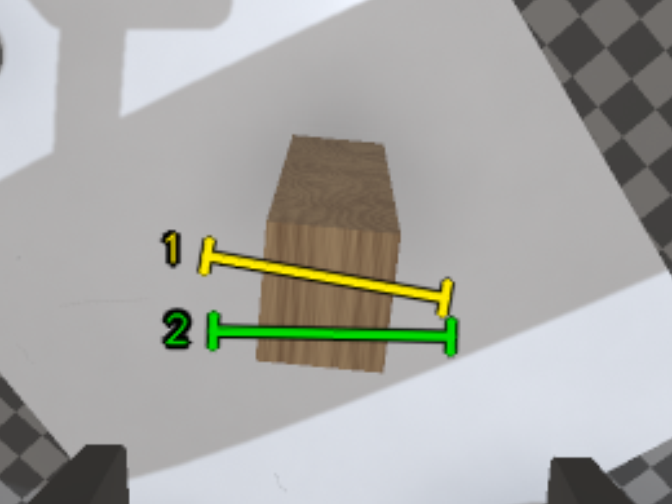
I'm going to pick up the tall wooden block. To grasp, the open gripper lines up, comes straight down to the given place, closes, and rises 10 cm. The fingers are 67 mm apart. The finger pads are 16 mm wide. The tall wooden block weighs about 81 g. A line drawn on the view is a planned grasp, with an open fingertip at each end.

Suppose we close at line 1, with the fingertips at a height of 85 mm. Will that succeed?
Yes.
